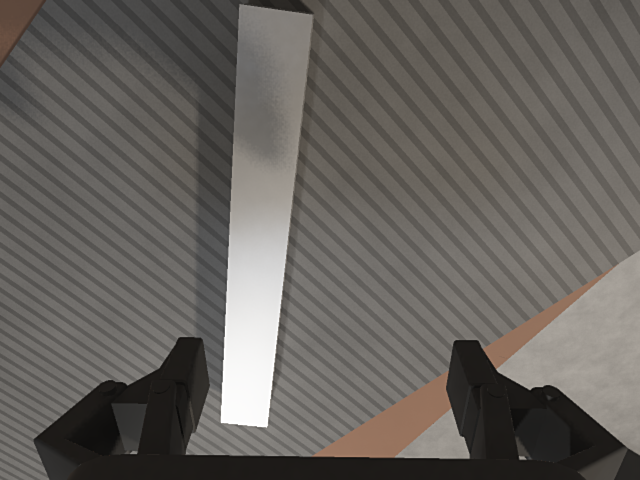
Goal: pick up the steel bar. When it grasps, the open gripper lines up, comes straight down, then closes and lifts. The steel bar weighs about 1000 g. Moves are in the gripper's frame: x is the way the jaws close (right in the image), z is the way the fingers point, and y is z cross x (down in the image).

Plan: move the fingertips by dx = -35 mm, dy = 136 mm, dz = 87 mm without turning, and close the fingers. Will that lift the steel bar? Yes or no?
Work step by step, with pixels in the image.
Open fingertips: (209, 429) and (335, 431)
Their height above the table: 10 mm
Way in: clear.
Between the pads: nothing. They close 6 mm to the side of it.
Answer: No

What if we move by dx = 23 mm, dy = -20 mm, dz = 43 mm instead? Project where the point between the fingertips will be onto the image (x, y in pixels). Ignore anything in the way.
(386, 249)

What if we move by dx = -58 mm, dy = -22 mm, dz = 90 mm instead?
(209, 198)

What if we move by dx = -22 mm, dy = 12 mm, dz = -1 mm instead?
(263, 390)

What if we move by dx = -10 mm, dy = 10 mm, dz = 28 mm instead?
(303, 332)
